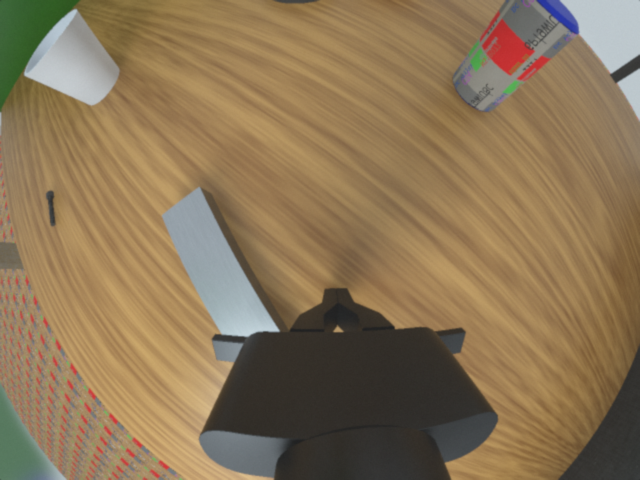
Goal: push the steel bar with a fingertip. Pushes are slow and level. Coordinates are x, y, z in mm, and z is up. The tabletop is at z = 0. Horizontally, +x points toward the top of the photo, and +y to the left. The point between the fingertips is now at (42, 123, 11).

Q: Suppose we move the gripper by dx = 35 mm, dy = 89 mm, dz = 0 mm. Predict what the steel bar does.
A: It slides, and turns counterclockwise by about 10° (seen from above).

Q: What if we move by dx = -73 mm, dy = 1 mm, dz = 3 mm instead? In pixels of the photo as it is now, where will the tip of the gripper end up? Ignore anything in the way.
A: (333, 395)

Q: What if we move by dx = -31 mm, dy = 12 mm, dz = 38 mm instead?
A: (317, 366)

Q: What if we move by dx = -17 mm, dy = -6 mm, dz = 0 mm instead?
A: (344, 323)
